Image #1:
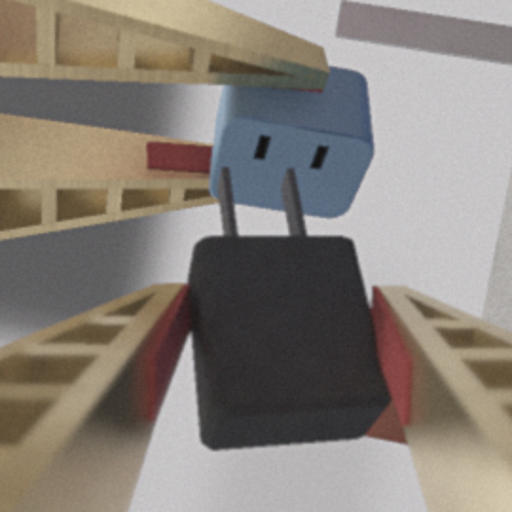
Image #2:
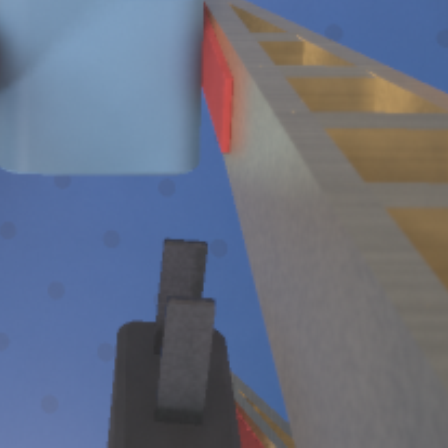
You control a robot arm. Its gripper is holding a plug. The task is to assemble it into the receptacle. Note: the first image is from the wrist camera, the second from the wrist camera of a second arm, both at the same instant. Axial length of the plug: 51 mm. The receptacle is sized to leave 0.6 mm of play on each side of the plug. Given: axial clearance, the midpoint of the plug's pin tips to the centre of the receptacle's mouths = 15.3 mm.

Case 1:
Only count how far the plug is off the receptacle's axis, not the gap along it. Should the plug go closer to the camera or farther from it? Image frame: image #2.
Farther
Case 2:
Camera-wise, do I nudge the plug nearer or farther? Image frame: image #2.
farther
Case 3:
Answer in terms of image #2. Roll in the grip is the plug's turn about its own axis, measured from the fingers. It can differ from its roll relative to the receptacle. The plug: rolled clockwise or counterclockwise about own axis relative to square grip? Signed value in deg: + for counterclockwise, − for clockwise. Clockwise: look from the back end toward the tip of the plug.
-11
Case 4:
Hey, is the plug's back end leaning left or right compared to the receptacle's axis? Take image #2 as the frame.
Left
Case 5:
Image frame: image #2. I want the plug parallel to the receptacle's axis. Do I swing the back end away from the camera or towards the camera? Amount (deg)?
Towards, 10°
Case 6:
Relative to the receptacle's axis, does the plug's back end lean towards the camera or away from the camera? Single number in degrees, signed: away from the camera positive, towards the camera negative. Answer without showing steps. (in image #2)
+10
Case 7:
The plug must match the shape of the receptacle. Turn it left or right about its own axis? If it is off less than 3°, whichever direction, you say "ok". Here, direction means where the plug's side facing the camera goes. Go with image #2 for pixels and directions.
ok
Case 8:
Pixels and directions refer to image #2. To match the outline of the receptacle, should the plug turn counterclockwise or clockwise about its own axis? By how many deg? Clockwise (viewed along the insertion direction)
Clockwise, 2°
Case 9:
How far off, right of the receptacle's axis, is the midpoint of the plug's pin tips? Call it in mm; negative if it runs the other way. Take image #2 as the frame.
+7
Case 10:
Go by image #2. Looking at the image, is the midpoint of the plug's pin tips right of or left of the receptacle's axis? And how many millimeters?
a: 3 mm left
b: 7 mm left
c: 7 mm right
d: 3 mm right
c
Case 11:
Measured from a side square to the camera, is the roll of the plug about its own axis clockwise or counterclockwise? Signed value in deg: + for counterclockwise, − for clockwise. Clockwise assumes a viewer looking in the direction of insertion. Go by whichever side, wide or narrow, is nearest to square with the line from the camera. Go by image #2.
-7
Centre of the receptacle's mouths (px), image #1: [291, 152]
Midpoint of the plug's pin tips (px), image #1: [255, 176]
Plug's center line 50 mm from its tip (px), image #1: [295, 425]
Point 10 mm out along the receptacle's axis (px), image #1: [291, 186]
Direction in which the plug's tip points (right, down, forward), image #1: [-0.15, -0.82, 0.56]
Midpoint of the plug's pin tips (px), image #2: [188, 268]
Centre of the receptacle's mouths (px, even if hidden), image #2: [139, 138]
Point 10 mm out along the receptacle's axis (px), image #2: [138, 206]
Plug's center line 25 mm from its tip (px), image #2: [171, 421]
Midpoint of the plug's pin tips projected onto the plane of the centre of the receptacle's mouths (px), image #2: [191, 159]
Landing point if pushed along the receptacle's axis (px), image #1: [257, 123]
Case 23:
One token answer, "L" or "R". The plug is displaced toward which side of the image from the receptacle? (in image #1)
L
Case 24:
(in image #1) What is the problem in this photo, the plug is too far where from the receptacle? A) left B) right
A
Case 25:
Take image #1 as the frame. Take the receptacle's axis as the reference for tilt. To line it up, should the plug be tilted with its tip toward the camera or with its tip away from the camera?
Tilt it 5° with its tip away from the camera.
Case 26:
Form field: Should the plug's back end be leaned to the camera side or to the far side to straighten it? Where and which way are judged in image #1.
The back end should be leaned 5° to the camera side.
